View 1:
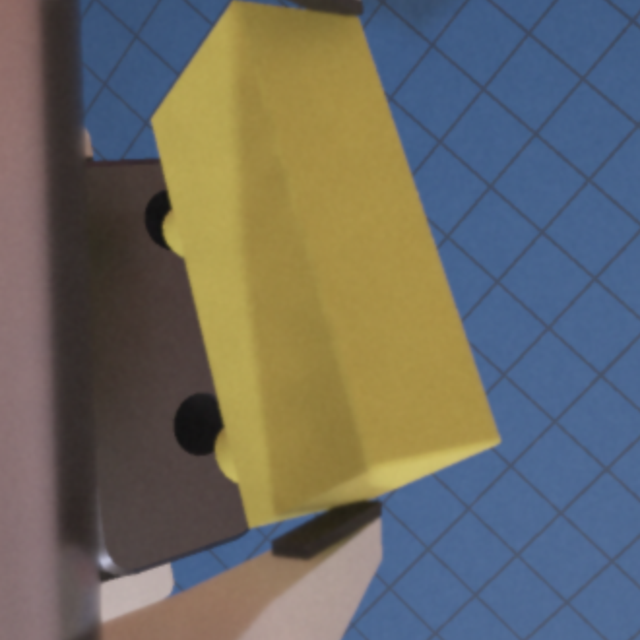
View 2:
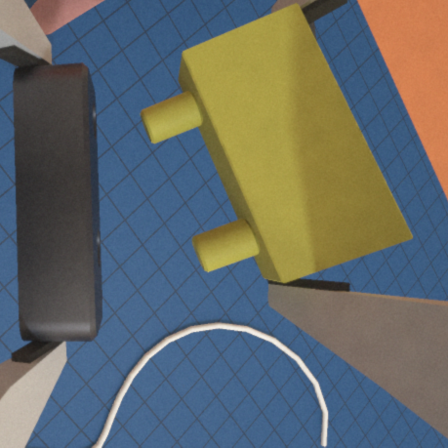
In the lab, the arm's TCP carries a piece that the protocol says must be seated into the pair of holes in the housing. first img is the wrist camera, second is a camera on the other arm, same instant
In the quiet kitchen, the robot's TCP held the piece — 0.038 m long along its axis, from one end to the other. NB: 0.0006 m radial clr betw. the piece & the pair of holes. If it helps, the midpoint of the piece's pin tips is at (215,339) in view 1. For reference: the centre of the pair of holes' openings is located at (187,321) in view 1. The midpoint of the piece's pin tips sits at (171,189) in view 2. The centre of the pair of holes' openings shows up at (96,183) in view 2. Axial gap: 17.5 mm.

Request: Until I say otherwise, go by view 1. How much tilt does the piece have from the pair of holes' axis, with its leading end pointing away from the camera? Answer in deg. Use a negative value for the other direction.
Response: 3

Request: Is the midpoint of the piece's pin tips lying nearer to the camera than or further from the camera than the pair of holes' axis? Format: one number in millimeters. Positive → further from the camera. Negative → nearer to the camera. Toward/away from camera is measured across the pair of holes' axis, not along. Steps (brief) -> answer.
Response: View 1: leading end at (215,339), pair of holes at (187,321)
View 2: leading end at (171,189), pair of holes at (96,183)
Let g be the gap along the axis, d the offset away from view 1's camera, and s the offset downward in view 1
s ≈ 3.0 mm
In view 1 it looks 3.6 mm out along the axis: 0.47 g + 0.88 d - 0.02 s = 3.6
In view 2 it looks 17.0 mm out along the axis: 1.0 g + 0.07 d - 0.01 s = 17.0
Solving: g = 17.4 mm, d = -5.1 mm
Final answer: -5.1

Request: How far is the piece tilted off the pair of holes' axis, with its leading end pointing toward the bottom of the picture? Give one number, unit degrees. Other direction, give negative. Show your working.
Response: Leading end at (215,339)
30 mm back along its center line: (325,245)
If it were straight, that would be at (350,331)
The difference has a component of 87.6 px toward the top of the picture
At about 8.91 px/mm, that's 87.6 / 8.91 = 9.8 mm
Its back end leans asin(9.8 / 30) = 19° that way, so its leading end points toward the bottom of the picture
Final answer: 19

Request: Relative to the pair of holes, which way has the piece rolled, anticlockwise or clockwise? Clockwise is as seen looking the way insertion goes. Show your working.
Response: Across its leading end, its midline runs from (183,209) to (251,484)
Matched to the pair of holes, that would run from (174,209) to (261,481)
So it's rolled about 4° clockwise
Final answer: clockwise
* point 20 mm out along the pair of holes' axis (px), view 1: (256,314)
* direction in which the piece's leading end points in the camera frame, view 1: [-0.53, 0.43, 0.73]
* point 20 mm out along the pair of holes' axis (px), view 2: (179,180)
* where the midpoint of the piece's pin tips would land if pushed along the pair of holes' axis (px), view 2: (95,192)
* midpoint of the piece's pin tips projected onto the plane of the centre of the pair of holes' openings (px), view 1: (157,343)

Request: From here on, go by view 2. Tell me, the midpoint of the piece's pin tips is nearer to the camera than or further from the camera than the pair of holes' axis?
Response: nearer

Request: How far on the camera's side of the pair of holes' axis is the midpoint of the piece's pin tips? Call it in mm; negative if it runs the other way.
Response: 5.6
